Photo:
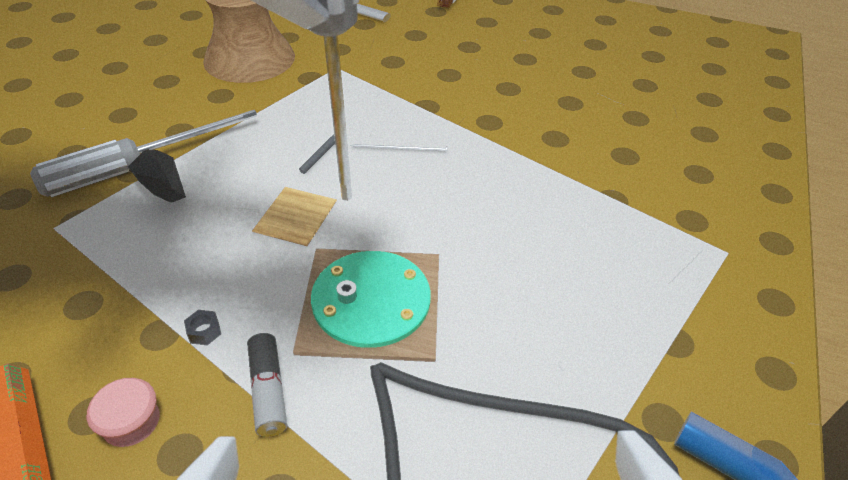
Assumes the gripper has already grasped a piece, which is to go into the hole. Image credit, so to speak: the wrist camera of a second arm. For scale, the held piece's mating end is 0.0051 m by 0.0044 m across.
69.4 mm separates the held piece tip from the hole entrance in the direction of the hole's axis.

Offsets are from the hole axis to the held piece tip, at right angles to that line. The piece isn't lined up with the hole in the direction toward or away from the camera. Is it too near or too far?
Too near
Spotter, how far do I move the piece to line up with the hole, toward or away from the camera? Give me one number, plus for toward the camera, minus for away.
-6.4 mm
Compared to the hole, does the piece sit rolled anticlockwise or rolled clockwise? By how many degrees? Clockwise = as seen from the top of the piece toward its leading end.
Can't tell exactly from this view: somewhere between 30 degrees clockwise and 2 degrees anticlockwise. I'd look again from closer, or from another side.
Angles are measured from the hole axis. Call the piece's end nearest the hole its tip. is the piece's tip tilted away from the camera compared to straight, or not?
yes
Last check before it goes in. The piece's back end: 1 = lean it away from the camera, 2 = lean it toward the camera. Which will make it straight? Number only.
1
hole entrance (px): (346,287)
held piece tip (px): (346,197)
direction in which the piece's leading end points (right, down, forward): [-0.02, 0.66, 0.75]
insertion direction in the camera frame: [-0.02, 0.70, 0.71]
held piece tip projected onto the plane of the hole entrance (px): (355,296)
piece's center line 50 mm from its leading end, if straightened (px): (338,101)
